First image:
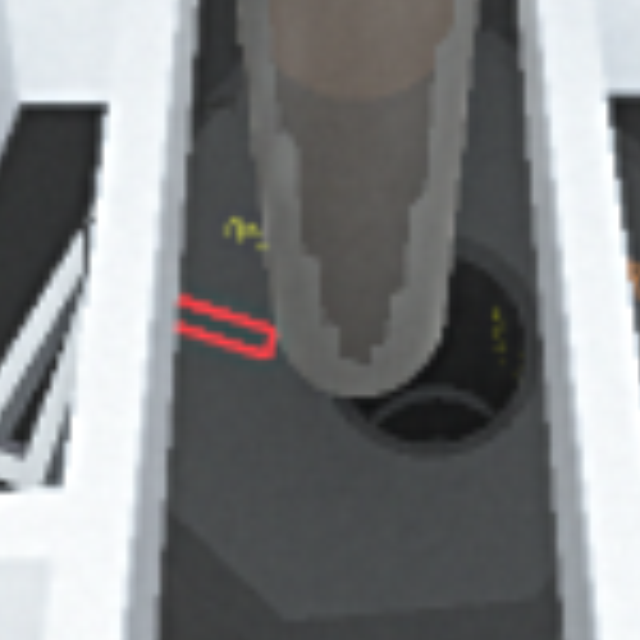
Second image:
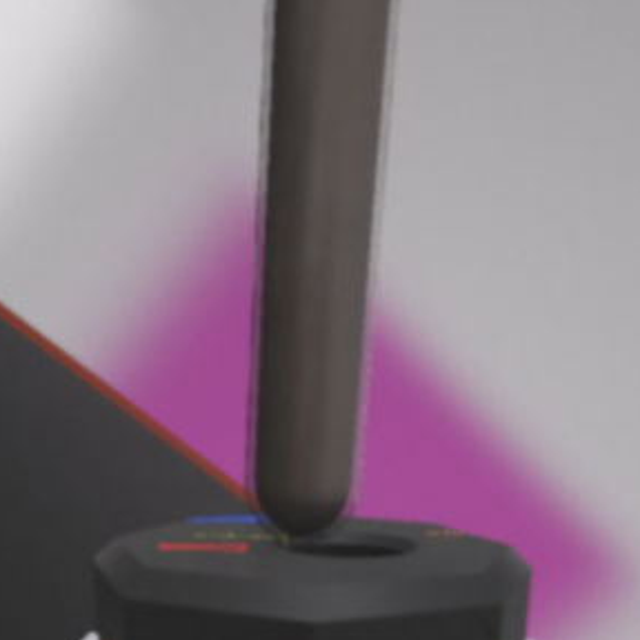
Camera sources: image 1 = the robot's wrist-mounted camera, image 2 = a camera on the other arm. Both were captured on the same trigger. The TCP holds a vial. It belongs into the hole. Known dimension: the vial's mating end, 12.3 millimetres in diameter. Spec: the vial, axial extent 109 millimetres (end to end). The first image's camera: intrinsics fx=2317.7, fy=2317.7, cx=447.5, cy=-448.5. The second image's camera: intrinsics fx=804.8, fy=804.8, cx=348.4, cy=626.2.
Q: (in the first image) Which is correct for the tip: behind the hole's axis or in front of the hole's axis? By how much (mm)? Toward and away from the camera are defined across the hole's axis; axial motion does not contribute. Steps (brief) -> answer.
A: The first image: tip at (359, 329), hole at (430, 341)
The second image: tip at (298, 541), hole at (346, 543)
Let g be the gap along the axis, d the offset away from the first image's camera, and s the offset to the right in the first image
s ≈ -5.1 mm
In the first image it looks 1.1 mm out along the axis: 0.31 g + 0.95 d + 0.04 s = 1.1
In the second image it looks 0.0 mm out along the axis: 0.98 g + 0.16 d + 0.07 s = 0.0
Solving: g = 0.1 mm, d = 1.3 mm
Answer: 1.3 mm behind
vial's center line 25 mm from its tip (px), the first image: (358, 220)
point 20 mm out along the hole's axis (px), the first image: (426, 242)
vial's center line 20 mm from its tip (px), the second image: (310, 348)
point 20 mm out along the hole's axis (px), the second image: (351, 352)
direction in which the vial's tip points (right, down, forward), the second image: [-0.08, 0.95, 0.31]
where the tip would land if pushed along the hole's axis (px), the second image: (298, 544)
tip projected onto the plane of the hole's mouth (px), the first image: (359, 330)
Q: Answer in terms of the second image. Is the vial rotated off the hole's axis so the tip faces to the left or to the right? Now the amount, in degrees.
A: 3° left
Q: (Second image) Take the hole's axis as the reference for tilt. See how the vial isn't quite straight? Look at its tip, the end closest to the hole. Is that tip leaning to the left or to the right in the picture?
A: Left
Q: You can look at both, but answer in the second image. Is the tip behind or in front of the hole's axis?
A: in front
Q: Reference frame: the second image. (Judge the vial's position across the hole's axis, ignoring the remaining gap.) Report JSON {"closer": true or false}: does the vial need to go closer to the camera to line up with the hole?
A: {"closer": false}
